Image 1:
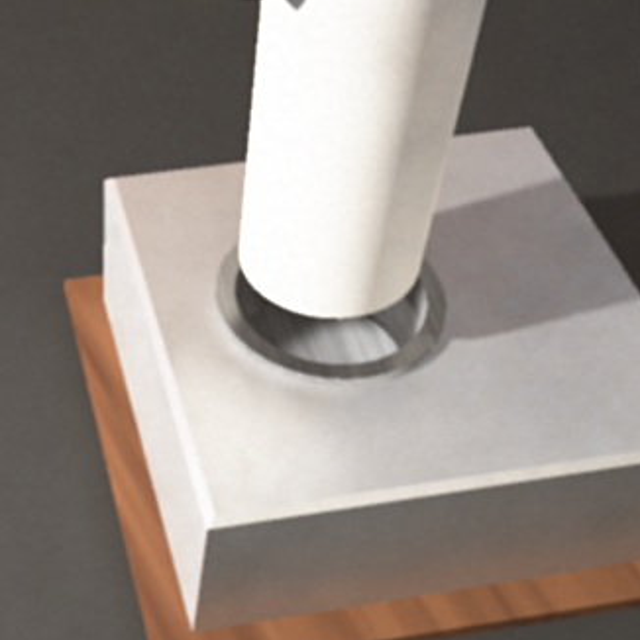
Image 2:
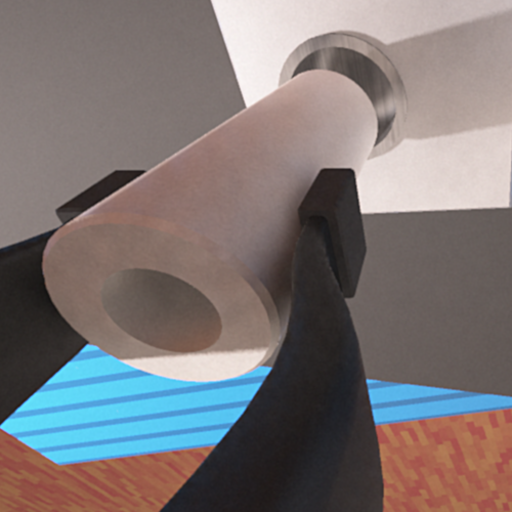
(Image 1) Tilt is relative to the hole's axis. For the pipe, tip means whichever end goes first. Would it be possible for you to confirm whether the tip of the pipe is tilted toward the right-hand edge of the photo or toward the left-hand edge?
It is tilted toward the right-hand edge.
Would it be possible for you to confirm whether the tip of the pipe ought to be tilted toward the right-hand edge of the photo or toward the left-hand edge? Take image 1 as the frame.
It ought to be tilted toward the left-hand edge.
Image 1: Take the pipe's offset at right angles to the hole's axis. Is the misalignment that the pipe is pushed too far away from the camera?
No
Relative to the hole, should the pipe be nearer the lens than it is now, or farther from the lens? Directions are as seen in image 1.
Farther
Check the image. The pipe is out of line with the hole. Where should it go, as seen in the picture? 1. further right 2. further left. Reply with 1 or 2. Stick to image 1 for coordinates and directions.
1
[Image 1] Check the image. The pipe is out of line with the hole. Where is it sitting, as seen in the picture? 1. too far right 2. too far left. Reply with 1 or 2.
2
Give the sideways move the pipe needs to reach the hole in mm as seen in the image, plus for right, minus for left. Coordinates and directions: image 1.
+1.7 mm
